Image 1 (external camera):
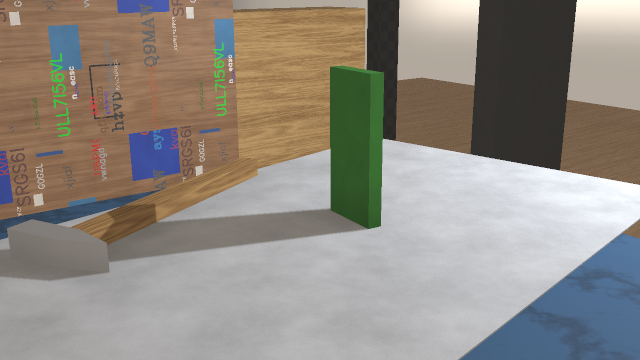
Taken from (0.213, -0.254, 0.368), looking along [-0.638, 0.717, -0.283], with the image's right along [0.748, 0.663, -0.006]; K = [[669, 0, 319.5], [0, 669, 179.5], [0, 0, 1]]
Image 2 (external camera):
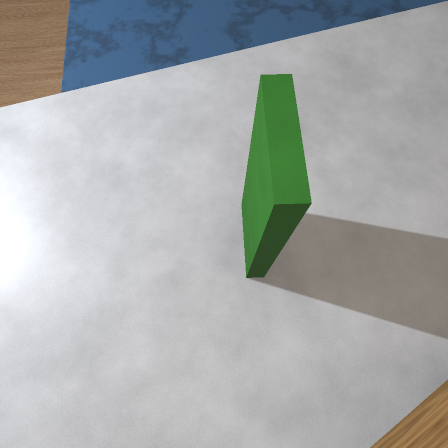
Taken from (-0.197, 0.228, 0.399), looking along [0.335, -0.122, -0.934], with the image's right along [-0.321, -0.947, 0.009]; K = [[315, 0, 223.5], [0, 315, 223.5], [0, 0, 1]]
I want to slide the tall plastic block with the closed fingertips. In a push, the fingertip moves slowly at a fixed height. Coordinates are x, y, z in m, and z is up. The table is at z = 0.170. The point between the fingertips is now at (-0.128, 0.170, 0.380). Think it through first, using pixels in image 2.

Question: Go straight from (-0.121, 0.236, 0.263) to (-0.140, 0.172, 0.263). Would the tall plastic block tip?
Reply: Center of mass: (262, 204)
Path: (154, 190) to (293, 186)
The push is 0.093 m up, and the edge of the base is 0.007 m past the center of mass.
Tipping takes table friction over about 0.1, and most tables have more.
Answer: Yes.
